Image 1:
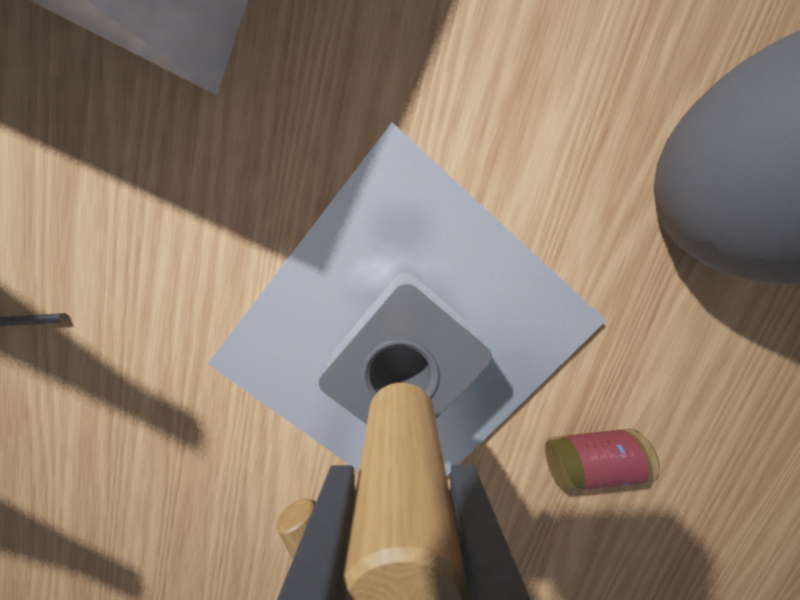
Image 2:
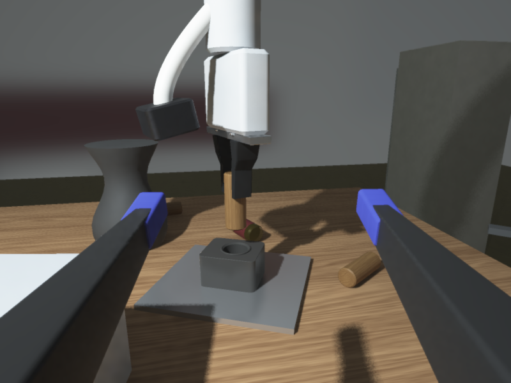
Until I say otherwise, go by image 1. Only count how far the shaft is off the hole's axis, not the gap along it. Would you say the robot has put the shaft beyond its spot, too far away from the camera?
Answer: Yes

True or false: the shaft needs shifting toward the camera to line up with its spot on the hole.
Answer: True

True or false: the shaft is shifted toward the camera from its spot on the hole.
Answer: False
